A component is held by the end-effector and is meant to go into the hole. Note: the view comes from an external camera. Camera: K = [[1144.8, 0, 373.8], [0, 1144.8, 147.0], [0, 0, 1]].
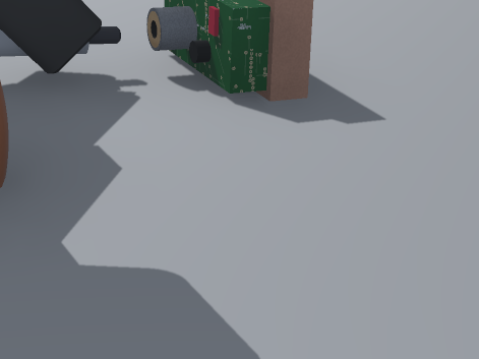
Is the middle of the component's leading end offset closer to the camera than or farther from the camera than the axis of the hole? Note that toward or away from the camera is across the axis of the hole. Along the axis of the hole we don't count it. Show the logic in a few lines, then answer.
Leading end at [119, 34], hole at [154, 29]
Gap along the axis ≈ 10.3 mm
Pushed straight in, it lands at [150, 33]
Its miss has a component of 4.2 px farther from the camera
Scale that way ≈ 1.06 px/mm
Offset = 4.2 / 1.06 = 4.0 mm
So: farther

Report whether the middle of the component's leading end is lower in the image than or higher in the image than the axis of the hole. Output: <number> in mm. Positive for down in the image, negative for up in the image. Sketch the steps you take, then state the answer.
Leading end at [119, 34], hole at [154, 29]
Gap along the axis ≈ 10.3 mm
Pushed straight in, it lands at [150, 33]
Its miss has a component of 3.4 px down in the image
Scale that way ≈ 3.12 px/mm
Offset = 3.4 / 3.12 = 1.1 mm
So: +1.1
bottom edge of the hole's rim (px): [154, 38]
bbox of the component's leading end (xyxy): [117, 28, 121, 40]
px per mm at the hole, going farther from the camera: 1.1
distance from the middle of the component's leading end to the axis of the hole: 4.1 mm
